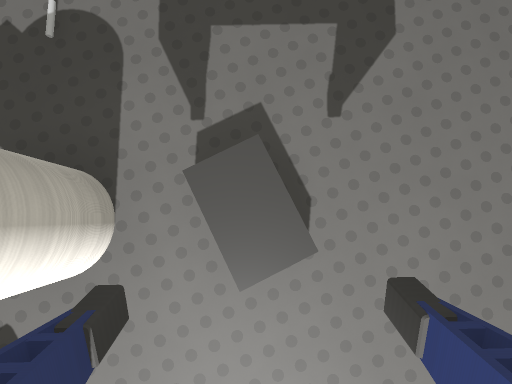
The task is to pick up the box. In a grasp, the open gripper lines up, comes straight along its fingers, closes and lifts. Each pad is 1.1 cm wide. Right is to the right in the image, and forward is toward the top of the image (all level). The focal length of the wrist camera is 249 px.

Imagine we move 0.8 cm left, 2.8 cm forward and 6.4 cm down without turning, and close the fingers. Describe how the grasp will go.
It slips out of the fingers as they lift.

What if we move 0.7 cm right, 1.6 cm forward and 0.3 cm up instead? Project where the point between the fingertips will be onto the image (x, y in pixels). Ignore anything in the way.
(279, 250)

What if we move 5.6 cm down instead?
(255, 266)

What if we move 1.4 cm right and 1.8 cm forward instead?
(296, 243)
